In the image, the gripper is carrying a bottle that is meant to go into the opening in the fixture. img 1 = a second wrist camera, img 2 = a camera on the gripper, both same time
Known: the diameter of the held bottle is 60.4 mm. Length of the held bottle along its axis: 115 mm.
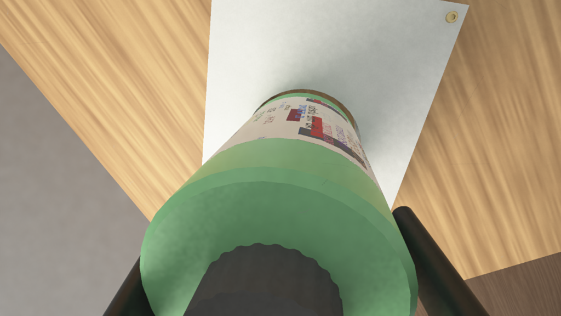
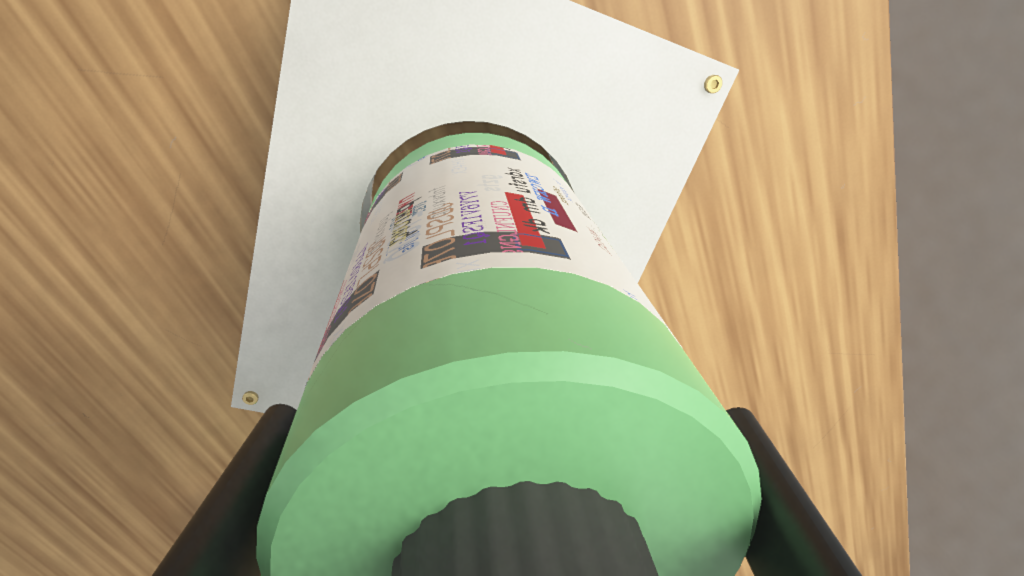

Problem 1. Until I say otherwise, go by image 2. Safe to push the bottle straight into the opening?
No. Tilt the bottle's rear end 2° to the near side, pivoting on its leading end. Then guide it straight in.
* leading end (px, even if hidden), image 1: x=299, y=149
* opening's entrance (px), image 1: x=301, y=148
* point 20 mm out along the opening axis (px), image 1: x=298, y=162
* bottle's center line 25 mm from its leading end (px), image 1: x=295, y=166
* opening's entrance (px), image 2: x=472, y=234
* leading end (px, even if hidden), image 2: x=475, y=238
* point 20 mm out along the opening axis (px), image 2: x=475, y=261
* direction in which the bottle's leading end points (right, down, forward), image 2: [-0.10, -0.48, 0.87]
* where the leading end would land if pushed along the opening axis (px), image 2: x=474, y=235
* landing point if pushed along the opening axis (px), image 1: x=299, y=147
